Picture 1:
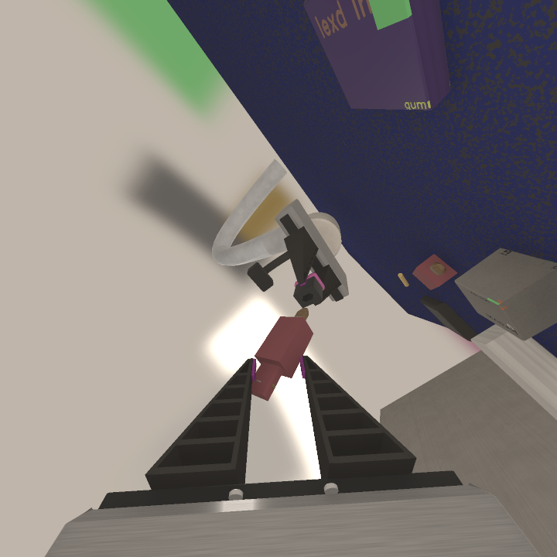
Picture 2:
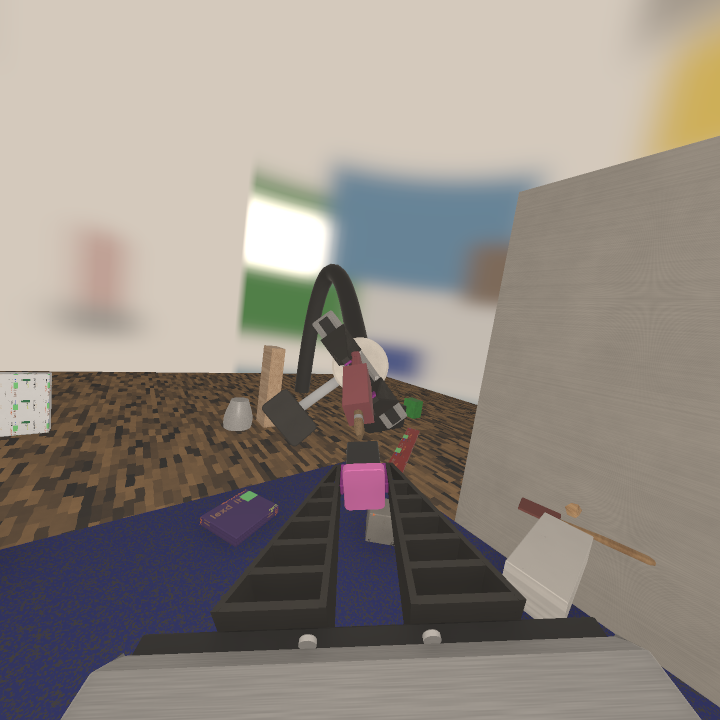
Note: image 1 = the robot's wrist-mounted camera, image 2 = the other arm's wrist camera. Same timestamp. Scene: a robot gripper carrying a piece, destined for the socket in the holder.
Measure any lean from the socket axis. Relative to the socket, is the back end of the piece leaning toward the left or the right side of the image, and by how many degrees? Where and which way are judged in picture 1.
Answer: Toward the left side, 17 degrees

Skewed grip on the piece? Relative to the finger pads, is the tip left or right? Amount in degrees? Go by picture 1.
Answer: Right, 32 degrees

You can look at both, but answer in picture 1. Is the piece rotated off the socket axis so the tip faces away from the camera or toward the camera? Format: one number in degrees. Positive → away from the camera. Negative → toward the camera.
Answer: -14

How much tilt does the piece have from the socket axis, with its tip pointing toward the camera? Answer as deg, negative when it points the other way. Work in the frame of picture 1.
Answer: 14

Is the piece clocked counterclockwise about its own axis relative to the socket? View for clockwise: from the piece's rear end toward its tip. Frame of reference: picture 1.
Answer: No

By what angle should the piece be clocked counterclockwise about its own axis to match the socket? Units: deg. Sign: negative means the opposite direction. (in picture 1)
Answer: 9

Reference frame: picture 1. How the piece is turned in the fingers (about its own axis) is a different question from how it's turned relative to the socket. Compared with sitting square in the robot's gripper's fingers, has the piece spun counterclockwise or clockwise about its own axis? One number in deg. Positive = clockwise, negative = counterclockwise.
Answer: -31

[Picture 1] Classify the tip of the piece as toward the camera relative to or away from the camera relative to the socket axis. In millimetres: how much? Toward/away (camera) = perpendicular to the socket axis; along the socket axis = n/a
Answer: Toward, 1.9 mm

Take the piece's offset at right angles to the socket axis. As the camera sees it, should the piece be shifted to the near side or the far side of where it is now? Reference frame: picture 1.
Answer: the far side
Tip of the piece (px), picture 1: [305, 309]
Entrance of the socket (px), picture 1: [307, 297]
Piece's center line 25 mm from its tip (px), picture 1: [292, 331]
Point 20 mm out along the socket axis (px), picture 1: [305, 311]
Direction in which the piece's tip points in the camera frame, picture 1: [0.48, -0.61, 0.62]
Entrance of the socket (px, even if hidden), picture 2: [363, 457]
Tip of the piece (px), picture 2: [359, 437]
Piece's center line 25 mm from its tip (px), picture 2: [358, 406]
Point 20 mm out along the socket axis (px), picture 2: [362, 436]
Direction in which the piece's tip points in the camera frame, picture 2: [0.03, 0.67, -0.74]
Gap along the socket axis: 19.9 mm
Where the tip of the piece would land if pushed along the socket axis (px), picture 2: [360, 458]
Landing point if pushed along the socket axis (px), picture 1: [307, 296]

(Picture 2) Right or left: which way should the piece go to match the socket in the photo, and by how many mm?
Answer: Right, 1.8 mm

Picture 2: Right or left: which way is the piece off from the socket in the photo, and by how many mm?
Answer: Left, 1.8 mm
